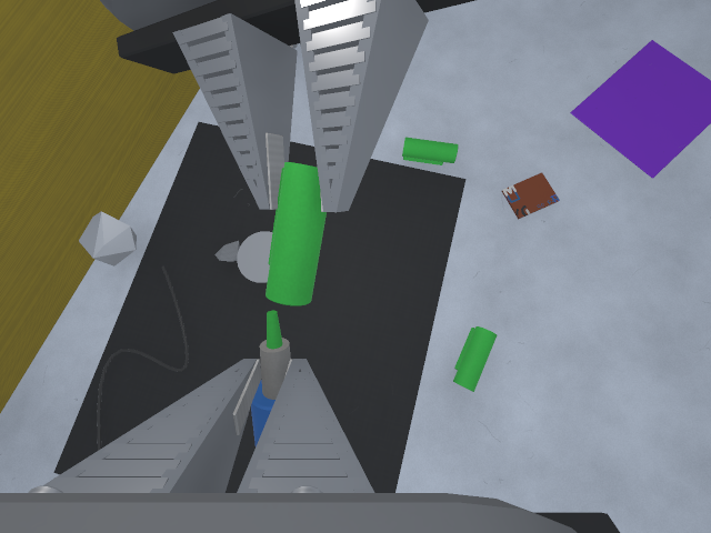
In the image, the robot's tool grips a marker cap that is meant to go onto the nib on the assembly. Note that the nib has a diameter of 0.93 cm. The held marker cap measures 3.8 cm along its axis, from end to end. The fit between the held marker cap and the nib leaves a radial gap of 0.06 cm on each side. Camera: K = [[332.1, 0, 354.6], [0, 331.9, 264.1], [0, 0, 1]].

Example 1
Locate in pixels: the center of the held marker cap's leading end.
[288, 298]

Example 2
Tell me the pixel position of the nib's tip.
[271, 312]

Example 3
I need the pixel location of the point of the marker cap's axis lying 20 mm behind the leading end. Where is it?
[299, 232]

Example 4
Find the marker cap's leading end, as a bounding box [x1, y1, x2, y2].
[265, 290, 311, 306]

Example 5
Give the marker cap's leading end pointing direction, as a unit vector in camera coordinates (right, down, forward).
[-0.19, 0.96, 0.19]

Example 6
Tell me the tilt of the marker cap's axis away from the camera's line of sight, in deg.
72

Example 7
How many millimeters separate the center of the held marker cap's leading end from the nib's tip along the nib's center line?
2 mm

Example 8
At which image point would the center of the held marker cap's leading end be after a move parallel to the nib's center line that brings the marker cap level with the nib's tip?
[289, 302]

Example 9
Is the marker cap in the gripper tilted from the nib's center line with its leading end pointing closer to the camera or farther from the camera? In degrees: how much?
4° closer

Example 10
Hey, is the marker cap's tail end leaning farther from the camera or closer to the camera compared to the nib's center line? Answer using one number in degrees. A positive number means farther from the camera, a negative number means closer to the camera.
4

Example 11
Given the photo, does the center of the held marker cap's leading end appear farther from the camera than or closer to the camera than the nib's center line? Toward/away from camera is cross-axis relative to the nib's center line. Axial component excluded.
farther

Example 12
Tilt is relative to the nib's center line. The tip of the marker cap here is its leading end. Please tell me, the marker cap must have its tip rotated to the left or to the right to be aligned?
To the right.
